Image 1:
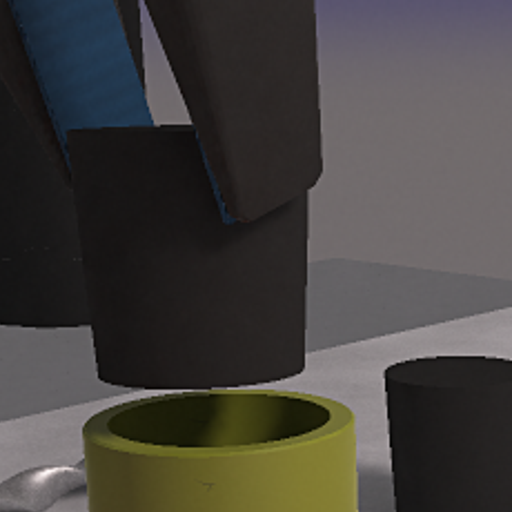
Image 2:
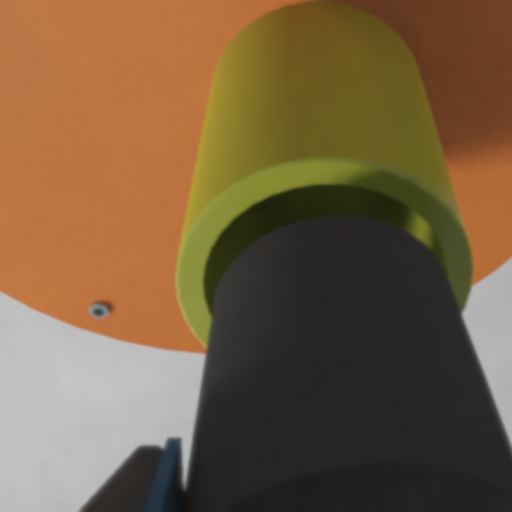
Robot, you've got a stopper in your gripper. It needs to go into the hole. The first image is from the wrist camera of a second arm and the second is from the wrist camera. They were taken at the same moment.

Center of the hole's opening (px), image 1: (219, 418)
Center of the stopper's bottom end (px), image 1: (202, 371)
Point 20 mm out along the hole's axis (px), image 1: (212, 281)
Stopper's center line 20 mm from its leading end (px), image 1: (194, 230)
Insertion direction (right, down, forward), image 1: [0.01, 0.96, 0.29]
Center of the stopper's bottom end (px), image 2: (333, 311)
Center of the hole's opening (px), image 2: (326, 285)
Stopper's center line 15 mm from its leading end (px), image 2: (344, 410)
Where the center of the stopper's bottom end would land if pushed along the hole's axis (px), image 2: (331, 272)
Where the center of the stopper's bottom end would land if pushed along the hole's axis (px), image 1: (204, 420)

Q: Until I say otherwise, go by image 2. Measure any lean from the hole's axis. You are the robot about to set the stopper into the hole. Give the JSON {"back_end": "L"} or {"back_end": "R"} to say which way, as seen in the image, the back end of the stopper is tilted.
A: {"back_end": "R"}

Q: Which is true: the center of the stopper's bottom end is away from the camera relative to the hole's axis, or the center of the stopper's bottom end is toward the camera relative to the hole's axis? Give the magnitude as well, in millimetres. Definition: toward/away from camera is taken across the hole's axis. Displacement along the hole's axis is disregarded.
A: Toward, 2.2 mm

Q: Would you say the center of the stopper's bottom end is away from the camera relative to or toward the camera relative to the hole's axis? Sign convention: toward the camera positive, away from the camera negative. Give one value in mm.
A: 2.2

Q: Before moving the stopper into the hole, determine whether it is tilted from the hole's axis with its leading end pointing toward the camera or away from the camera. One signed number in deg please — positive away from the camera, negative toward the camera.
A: -2

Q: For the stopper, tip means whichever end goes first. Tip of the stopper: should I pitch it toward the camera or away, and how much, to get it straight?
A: Away, 2°

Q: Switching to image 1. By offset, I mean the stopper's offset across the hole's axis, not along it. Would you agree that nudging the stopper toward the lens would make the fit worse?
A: Yes
